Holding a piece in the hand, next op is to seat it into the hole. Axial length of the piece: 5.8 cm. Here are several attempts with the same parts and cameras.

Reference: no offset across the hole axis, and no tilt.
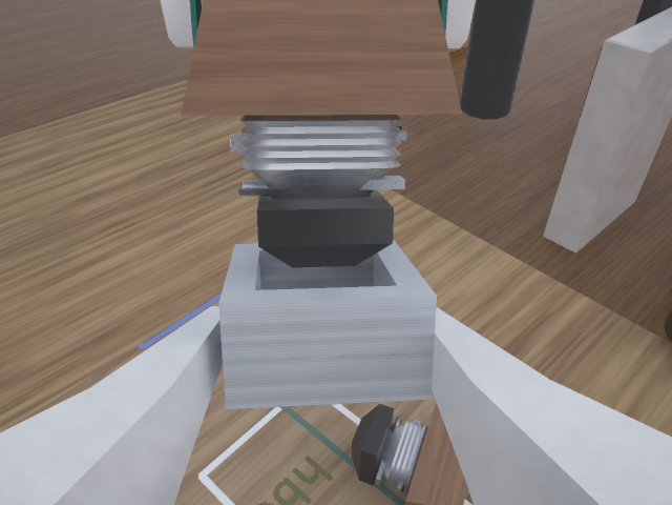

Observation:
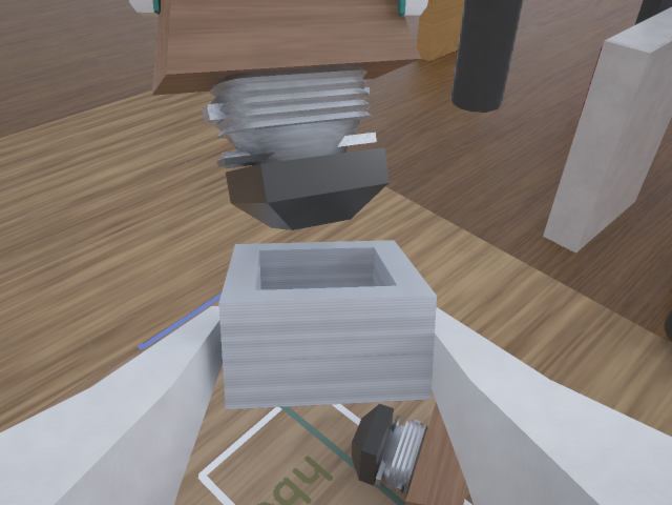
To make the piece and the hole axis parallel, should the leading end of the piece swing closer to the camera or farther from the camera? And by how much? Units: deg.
Farther, 8.1°

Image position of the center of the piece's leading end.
(310, 223)

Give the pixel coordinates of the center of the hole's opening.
(321, 266)

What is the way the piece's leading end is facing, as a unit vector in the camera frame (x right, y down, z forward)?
[0.14, 0.98, 0.15]

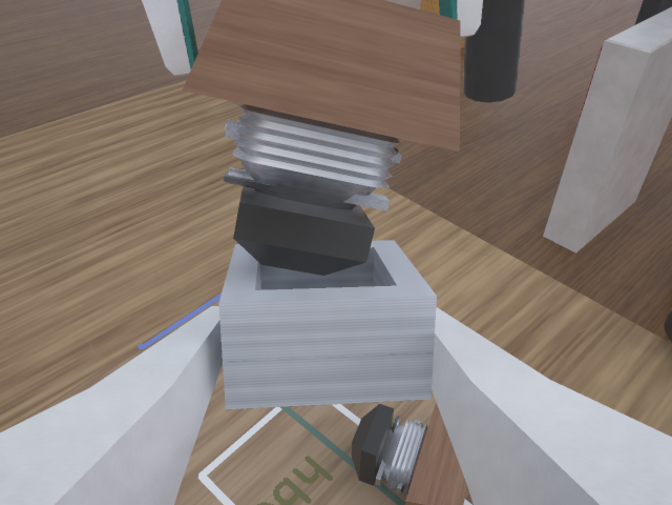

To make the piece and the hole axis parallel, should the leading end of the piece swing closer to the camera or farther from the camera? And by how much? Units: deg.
Closer, 1.2°

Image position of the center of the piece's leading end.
(291, 260)

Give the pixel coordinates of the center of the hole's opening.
(321, 266)

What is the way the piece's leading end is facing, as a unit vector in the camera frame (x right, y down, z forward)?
[-0.22, 0.93, 0.29]

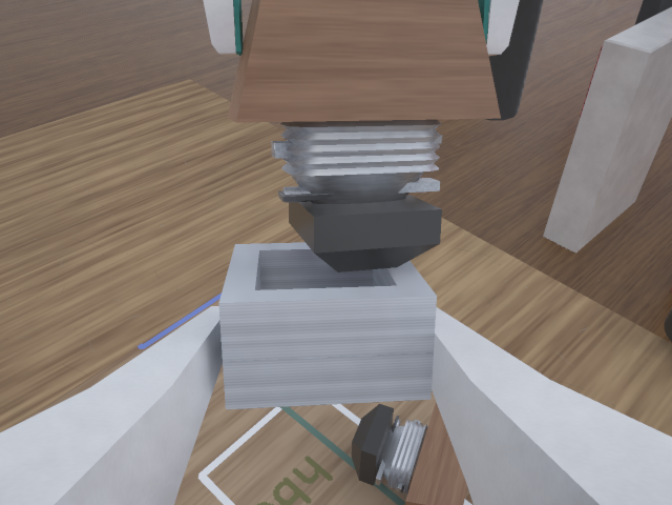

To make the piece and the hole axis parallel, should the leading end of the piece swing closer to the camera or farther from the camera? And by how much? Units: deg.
0.0°

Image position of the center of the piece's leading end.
(358, 261)

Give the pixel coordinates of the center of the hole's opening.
(321, 266)

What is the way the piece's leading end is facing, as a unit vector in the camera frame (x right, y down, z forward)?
[0.00, 0.96, 0.29]

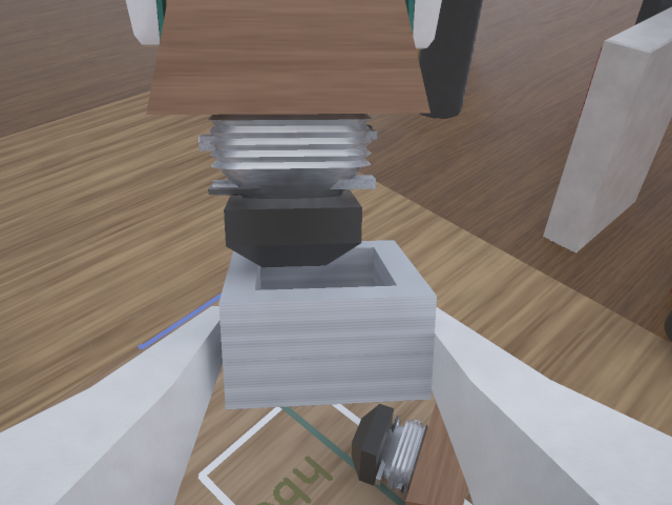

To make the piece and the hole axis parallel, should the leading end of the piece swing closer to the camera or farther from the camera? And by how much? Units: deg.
0.0°

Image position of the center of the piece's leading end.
(293, 257)

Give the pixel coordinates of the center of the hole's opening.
(321, 266)

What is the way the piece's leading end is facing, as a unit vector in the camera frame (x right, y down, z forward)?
[0.00, 0.96, 0.29]

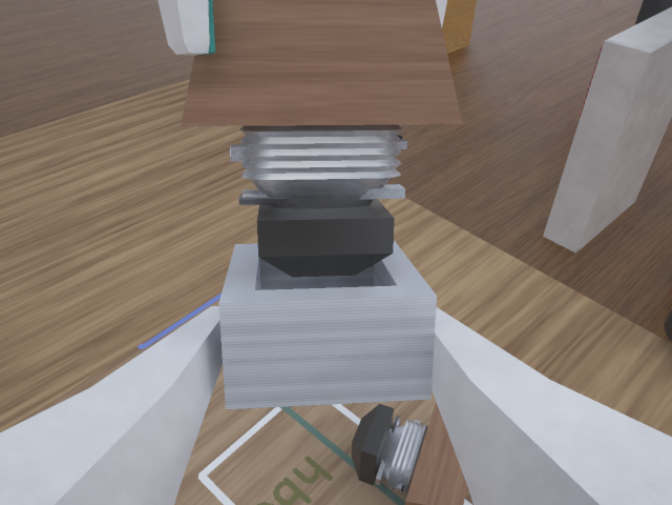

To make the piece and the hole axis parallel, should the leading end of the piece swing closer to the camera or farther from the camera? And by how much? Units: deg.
0.0°

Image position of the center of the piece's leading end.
(321, 266)

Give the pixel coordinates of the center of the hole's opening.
(321, 266)

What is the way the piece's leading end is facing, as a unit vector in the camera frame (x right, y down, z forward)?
[0.00, 0.96, 0.29]

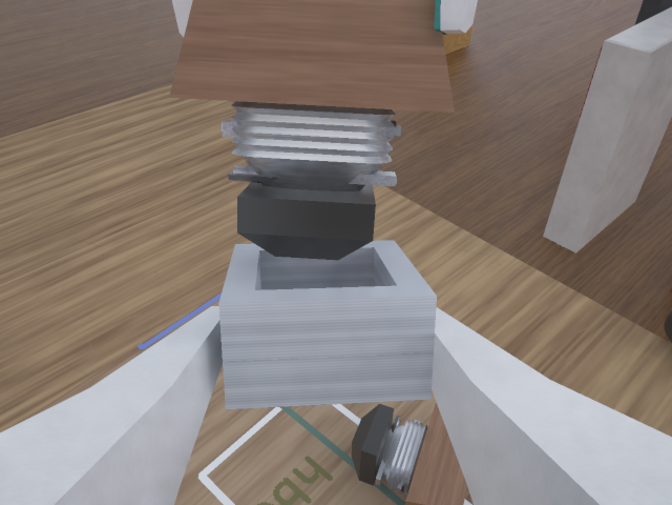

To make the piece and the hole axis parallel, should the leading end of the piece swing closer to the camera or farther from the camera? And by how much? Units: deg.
Closer, 1.5°

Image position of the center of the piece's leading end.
(309, 249)

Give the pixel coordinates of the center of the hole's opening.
(321, 266)

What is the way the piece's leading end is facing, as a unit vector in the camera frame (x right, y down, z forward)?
[-0.05, 0.95, 0.31]

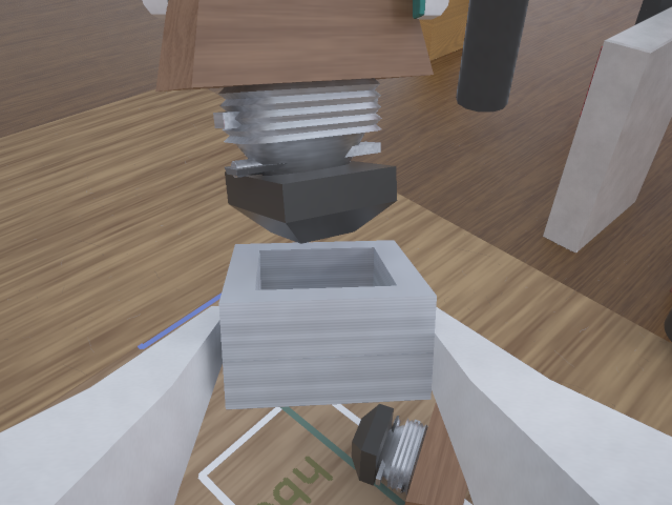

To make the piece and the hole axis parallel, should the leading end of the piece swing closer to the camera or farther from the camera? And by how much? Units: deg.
Farther, 0.1°

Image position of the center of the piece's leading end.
(312, 232)

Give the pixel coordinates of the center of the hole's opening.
(321, 266)

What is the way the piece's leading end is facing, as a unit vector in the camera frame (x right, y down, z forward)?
[0.06, 0.96, 0.29]
